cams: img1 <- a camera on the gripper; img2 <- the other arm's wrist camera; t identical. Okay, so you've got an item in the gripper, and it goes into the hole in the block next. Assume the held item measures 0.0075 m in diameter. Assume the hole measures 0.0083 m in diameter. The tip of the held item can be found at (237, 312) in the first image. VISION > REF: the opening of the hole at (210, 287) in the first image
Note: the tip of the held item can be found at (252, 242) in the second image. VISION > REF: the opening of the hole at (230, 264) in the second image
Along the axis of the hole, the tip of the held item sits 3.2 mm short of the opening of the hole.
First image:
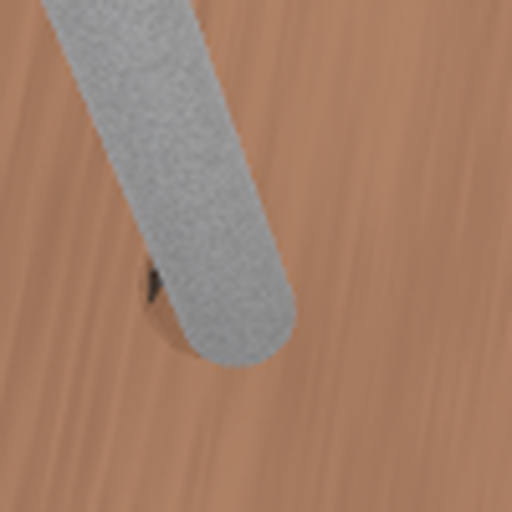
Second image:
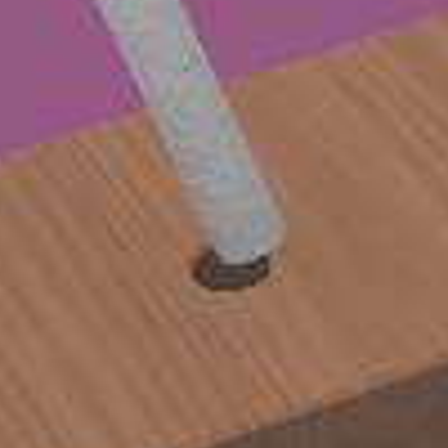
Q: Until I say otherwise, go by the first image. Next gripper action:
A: Swing the item's top 10° to the right and 17° toward the bottom of the picture, pivoting on its bottom. Move the item 2 mm to the left and 2 mm toward the top of the picture. Then push it straight in.
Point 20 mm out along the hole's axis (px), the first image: (215, 241)
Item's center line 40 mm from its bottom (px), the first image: (119, 6)
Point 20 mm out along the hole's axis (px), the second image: (214, 108)
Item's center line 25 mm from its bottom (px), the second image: (157, 41)
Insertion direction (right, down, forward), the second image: [0.07, 0.77, 0.63]
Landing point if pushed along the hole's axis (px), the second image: (254, 266)
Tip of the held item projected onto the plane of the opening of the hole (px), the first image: (236, 319)
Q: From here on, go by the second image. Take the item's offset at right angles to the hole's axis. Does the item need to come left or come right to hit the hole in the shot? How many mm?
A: Left, 3 mm
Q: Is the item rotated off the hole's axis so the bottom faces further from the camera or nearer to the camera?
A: Nearer
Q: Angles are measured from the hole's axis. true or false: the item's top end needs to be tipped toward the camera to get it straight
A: true
